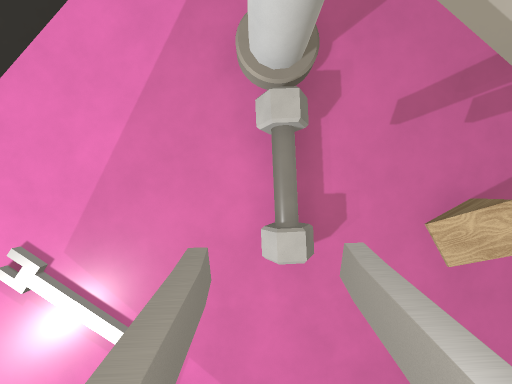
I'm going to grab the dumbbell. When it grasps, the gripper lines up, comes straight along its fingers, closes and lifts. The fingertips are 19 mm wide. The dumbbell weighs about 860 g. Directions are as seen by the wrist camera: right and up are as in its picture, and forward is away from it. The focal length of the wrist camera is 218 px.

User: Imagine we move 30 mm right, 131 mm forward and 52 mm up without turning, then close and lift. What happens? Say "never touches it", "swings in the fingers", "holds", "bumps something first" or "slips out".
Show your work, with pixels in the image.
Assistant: Open fingertips: [264, 174] and [322, 173]
Their height above the table: 17 mm
Way in: clear.
The fingers overlap it by 23 mm from their tips.
Width at the pads: 23 mm
Once gripped, the pads press on it head-on.
Weight: about 860 g
Center of mass: [284, 176]
The pads can hold that.
Answer: holds
